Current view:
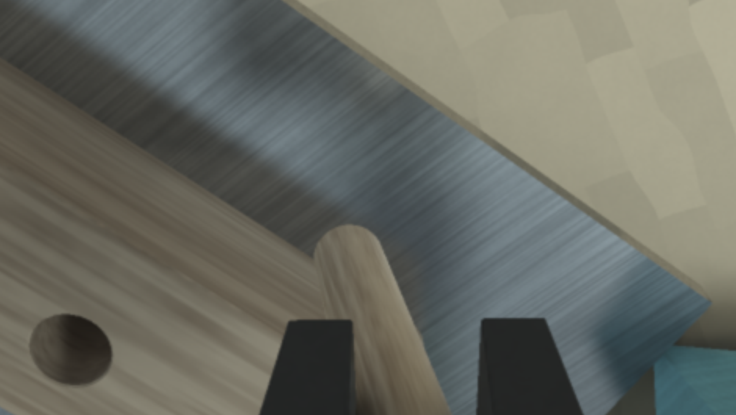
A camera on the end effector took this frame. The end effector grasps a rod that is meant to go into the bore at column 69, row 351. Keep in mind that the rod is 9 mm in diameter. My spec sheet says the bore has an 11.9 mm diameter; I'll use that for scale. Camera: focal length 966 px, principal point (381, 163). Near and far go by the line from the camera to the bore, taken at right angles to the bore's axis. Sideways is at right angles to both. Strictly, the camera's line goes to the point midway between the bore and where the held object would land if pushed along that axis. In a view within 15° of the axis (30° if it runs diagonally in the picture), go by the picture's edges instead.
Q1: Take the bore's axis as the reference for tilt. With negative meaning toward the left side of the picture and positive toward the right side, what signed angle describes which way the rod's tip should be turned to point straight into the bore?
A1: +7°
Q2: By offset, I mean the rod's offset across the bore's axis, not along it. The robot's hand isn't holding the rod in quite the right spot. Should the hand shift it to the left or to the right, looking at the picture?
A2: It should shift it to the left.
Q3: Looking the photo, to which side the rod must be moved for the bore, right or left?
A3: Left
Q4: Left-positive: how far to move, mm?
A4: 31.1 mm
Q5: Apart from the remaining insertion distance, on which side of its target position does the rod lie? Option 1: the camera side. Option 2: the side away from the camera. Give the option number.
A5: 1
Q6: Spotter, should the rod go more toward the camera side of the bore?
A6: No
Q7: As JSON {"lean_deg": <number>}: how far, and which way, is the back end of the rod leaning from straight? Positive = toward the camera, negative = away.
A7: {"lean_deg": 8}
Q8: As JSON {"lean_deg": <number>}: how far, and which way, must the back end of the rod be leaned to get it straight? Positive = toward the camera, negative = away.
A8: {"lean_deg": -8}
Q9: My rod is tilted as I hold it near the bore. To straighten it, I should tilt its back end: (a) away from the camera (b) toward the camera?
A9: a
